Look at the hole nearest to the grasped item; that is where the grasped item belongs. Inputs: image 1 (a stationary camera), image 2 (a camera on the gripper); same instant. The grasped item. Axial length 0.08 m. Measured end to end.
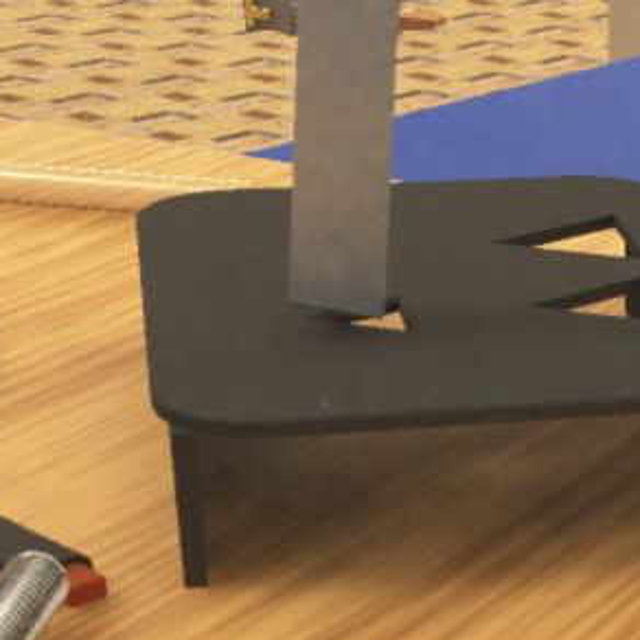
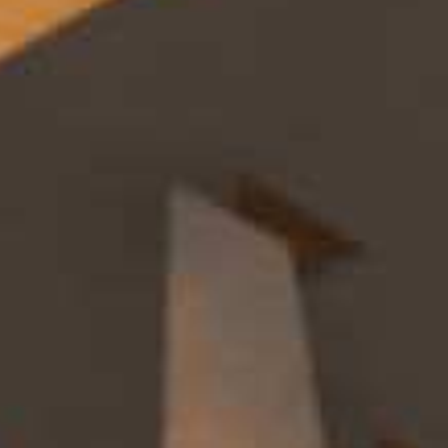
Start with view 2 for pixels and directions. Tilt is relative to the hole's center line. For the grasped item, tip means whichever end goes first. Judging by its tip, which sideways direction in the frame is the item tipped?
Left

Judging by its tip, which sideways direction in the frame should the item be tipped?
Right

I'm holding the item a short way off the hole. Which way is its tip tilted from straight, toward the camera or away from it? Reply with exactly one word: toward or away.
toward

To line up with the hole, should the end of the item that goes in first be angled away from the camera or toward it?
away

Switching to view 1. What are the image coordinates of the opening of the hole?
(373, 314)

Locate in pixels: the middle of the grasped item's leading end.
(347, 306)

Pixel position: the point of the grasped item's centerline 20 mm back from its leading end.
(353, 159)

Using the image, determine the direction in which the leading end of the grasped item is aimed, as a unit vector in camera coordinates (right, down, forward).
[-0.11, 0.92, 0.38]

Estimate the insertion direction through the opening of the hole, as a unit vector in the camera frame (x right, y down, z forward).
[-0.03, 0.90, 0.44]

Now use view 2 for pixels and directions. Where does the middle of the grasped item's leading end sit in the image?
(211, 247)

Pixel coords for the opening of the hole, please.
(276, 249)

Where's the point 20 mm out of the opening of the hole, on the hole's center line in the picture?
(268, 309)

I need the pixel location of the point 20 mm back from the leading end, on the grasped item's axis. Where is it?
(214, 321)

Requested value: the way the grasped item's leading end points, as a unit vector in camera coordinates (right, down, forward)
[-0.02, -0.10, 0.99]

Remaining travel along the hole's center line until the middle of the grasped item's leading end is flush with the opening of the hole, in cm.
0.3 cm

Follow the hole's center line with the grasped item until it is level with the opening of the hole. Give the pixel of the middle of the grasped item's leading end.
(213, 239)

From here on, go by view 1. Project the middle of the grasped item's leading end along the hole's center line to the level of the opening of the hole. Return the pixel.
(348, 327)
